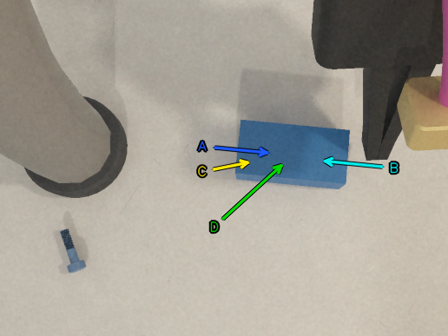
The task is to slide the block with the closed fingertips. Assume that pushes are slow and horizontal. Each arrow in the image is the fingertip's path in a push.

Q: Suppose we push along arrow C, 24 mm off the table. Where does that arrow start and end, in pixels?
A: From (213, 169) to (247, 162)

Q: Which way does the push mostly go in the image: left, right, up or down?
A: right

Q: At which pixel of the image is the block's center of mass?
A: (291, 155)

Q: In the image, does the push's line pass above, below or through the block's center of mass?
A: Through it

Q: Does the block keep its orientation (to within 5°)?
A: Yes
